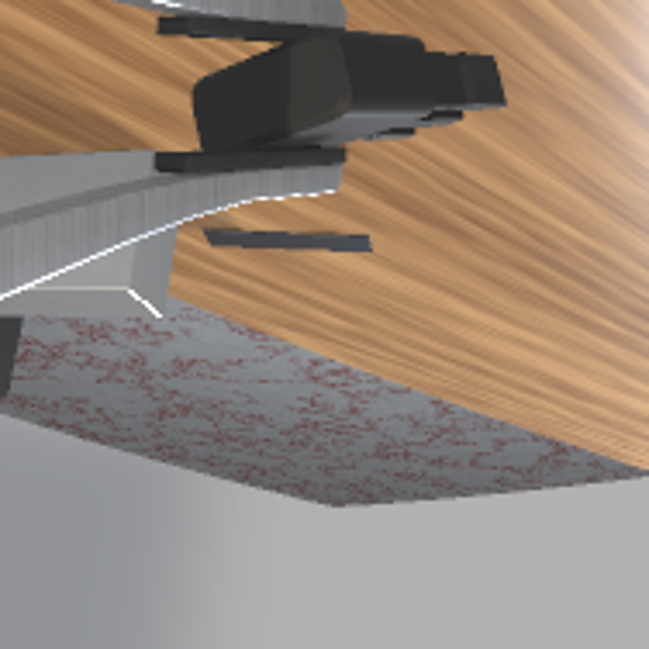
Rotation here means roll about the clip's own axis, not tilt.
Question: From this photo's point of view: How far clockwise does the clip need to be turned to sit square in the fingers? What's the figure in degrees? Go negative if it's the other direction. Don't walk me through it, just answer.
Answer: 18
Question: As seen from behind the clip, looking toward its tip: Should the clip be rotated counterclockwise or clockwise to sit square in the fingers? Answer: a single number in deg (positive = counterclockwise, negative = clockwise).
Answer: -18
